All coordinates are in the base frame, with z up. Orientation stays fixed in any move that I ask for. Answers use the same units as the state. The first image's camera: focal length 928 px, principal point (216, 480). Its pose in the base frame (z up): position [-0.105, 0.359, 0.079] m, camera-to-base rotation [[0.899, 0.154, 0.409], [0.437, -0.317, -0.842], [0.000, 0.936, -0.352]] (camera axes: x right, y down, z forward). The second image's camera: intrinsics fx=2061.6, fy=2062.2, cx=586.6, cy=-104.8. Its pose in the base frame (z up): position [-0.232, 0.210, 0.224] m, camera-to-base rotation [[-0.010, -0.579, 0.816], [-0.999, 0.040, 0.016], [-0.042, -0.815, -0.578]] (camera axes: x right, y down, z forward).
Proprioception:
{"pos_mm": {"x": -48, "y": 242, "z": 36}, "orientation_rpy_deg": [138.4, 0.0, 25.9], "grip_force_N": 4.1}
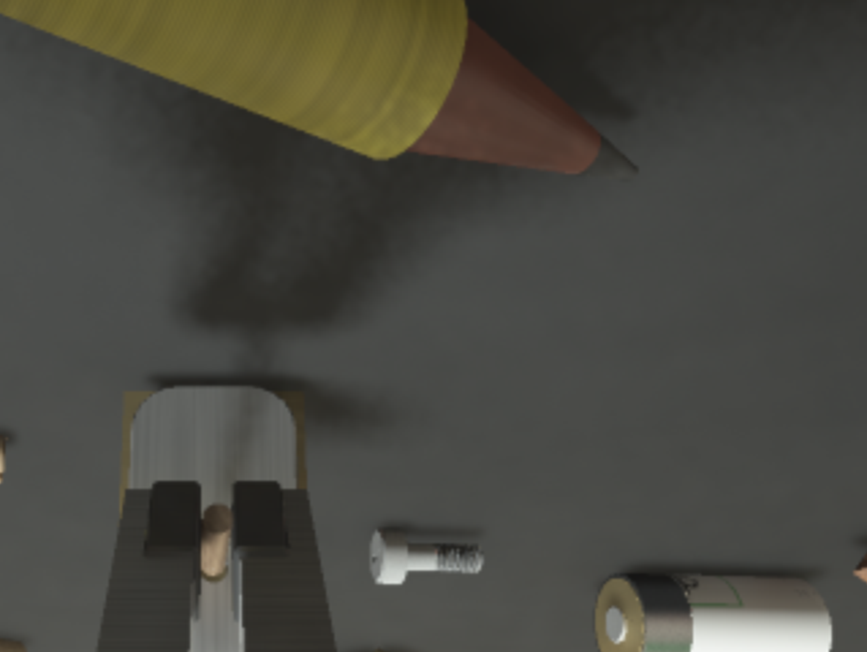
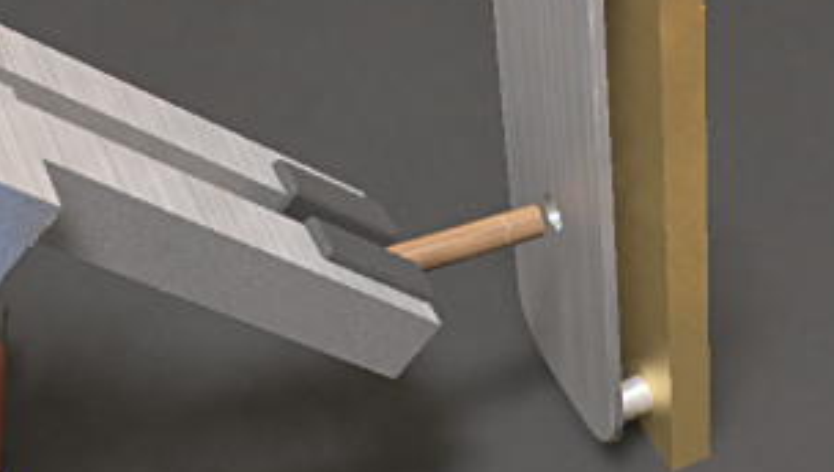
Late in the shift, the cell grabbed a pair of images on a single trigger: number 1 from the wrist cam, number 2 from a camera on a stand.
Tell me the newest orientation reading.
[138.4, 0.0, 25.9]
